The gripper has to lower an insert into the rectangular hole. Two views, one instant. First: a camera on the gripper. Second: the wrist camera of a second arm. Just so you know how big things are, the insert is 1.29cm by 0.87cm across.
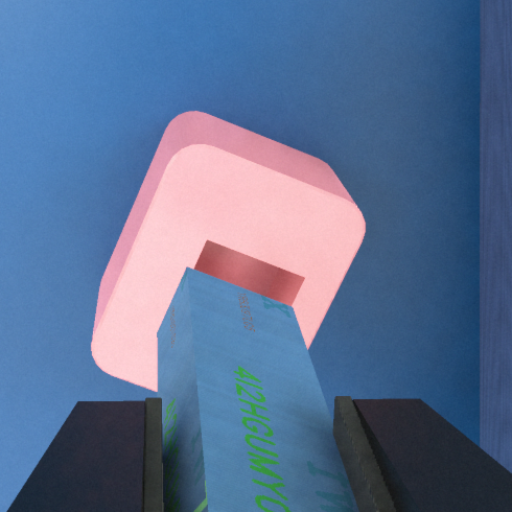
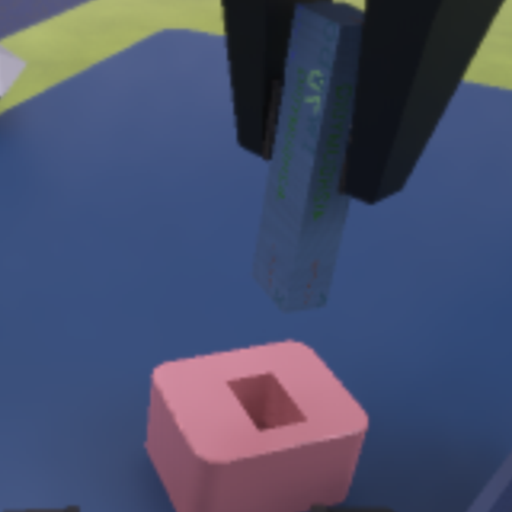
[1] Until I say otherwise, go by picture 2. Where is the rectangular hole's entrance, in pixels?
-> (265, 400)
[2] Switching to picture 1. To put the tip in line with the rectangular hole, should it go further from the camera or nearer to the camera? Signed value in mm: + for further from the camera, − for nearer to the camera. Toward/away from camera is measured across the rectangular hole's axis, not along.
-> 7
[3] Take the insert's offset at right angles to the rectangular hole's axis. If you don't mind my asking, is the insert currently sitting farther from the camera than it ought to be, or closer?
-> closer
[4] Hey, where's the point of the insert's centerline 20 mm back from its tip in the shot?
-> (241, 420)
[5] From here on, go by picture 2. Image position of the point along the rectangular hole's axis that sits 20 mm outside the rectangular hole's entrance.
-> (281, 317)
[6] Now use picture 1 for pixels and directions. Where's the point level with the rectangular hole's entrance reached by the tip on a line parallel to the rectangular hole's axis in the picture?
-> (212, 249)
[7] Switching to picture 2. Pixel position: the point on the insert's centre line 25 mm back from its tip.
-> (311, 169)
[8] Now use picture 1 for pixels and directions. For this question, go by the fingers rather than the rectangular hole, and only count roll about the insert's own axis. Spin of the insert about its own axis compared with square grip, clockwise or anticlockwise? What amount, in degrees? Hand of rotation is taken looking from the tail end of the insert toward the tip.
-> Clockwise, 23 degrees
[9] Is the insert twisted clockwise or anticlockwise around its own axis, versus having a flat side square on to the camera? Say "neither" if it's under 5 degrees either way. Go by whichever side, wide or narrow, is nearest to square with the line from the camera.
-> Clockwise
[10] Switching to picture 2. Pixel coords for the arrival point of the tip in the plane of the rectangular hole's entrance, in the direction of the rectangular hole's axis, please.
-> (270, 377)
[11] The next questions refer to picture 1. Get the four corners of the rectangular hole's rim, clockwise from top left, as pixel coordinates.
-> (206, 239), (305, 277), (274, 341), (177, 305)
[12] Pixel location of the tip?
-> (224, 319)
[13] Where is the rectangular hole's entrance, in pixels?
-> (241, 291)
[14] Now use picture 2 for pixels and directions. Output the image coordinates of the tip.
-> (287, 290)
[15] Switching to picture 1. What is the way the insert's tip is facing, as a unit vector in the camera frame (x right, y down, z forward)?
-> [-0.01, -0.26, 0.97]
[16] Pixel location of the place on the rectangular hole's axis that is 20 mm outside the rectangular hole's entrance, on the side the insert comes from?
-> (257, 364)
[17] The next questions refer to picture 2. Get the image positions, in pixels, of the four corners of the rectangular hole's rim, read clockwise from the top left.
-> (225, 381), (271, 372), (308, 420), (258, 431)
